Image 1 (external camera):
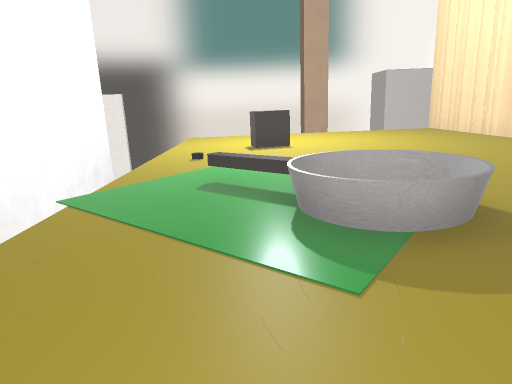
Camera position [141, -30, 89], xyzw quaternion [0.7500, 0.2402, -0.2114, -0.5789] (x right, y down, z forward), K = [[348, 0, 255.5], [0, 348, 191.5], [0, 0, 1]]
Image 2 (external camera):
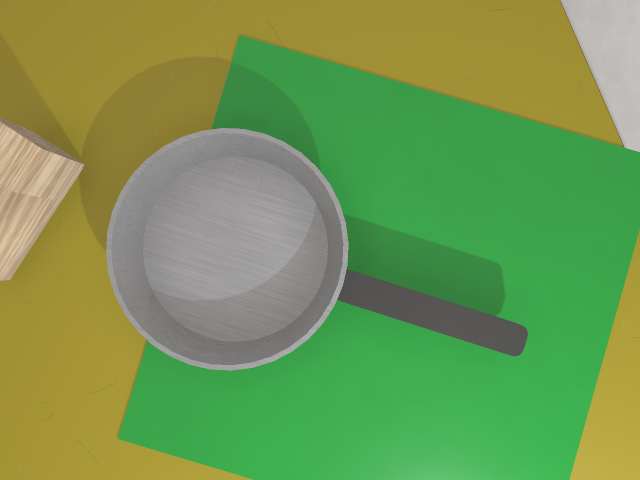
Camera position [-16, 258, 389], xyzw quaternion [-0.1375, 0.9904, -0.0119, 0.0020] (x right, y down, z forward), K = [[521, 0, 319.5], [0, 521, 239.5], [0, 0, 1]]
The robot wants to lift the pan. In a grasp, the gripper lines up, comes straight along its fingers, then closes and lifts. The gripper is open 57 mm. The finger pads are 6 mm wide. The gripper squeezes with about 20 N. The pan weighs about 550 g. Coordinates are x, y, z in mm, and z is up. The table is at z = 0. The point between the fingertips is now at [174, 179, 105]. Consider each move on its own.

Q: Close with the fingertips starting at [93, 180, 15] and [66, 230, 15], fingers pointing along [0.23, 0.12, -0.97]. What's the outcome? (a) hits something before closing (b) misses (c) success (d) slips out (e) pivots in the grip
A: e

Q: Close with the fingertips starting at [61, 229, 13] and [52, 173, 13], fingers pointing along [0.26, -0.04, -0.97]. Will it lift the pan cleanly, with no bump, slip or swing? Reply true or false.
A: false
